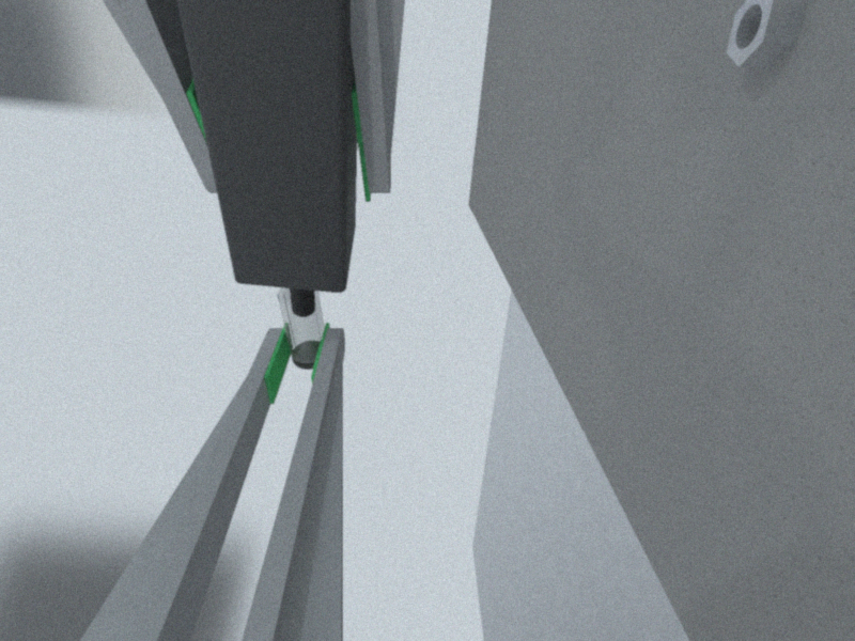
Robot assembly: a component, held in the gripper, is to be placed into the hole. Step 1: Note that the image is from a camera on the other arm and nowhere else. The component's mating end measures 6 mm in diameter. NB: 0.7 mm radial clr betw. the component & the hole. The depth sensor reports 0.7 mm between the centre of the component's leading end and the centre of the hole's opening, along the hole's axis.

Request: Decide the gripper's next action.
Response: Swing the component's rear end 4 degrees left and 11 degrees away from the camera, pivoting on its leading end. Move the component 0.6 mm left and 8.0 mm away from the camera. Then push it straight in.
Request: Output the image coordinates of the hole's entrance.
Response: [297, 292]
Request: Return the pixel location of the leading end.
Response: [303, 308]
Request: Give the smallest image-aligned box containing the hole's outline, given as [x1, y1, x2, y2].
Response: [283, 284, 312, 301]
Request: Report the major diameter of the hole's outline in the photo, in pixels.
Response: 29 px
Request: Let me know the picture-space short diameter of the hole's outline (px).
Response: 17 px
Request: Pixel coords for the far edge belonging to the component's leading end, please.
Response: [302, 300]
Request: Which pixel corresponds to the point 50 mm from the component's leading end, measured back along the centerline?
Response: [289, 125]
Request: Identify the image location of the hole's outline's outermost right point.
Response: [312, 290]
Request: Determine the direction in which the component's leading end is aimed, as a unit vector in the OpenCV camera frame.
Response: [-0.13, 0.64, 0.76]
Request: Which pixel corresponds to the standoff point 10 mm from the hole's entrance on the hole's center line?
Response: [291, 261]
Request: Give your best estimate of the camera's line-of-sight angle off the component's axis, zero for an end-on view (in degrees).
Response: 41 degrees
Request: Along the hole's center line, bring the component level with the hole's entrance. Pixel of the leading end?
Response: [304, 311]
